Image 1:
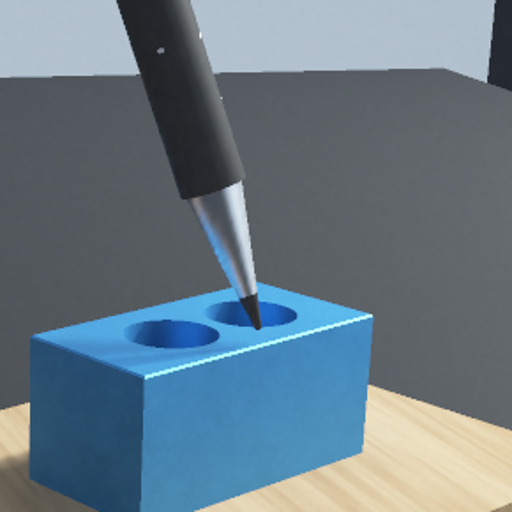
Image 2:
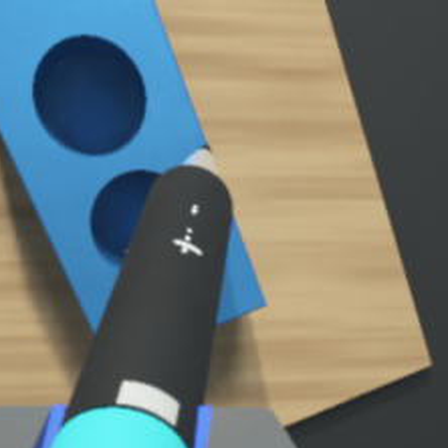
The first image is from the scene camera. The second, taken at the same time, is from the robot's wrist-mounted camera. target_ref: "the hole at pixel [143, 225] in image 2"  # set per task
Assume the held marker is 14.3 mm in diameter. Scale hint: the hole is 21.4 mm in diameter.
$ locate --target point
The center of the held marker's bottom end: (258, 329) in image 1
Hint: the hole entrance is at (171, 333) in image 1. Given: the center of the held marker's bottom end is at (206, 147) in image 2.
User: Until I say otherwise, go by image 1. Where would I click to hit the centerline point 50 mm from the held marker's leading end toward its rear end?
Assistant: (186, 105)
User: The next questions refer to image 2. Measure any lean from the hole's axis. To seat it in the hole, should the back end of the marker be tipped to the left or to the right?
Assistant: right
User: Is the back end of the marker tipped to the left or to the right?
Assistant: left
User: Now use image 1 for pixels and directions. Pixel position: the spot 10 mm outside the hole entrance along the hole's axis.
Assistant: (172, 289)
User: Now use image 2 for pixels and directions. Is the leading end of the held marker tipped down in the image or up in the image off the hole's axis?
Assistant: Up
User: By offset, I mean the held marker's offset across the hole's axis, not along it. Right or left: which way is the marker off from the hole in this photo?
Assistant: It's off to the right.
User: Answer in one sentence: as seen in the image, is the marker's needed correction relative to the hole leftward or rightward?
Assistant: Its needed correction is leftward.
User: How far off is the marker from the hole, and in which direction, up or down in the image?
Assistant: 14.7 mm up
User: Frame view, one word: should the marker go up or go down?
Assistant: down
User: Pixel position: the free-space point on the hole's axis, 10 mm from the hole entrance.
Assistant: (146, 230)
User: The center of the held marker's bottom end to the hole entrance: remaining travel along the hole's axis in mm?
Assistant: 3.4 mm
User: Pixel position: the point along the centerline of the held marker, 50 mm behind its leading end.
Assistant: (178, 252)
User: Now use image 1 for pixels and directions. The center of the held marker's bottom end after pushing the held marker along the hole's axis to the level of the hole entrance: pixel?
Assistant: (257, 344)
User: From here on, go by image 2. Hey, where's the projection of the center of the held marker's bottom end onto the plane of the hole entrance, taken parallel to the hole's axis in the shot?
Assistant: (204, 147)
